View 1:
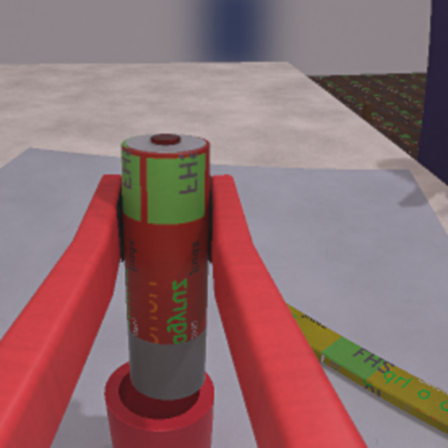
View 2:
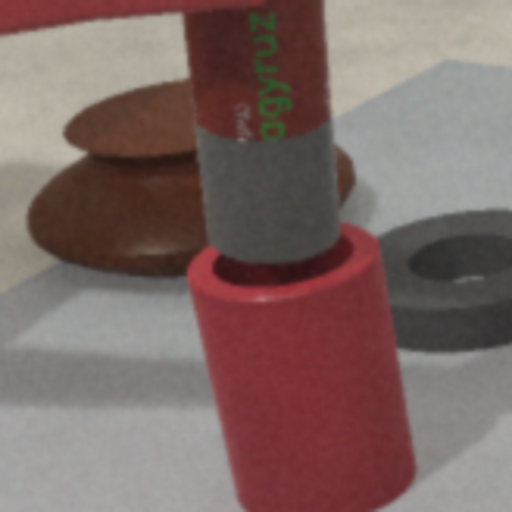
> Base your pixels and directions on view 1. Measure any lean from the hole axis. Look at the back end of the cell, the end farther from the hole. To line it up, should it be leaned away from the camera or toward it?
Toward it

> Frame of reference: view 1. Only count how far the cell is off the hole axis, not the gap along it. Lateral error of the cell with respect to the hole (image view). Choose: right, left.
Right

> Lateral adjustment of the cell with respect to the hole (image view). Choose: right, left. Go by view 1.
Left

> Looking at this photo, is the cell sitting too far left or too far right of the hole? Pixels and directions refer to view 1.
It's sitting too far right.
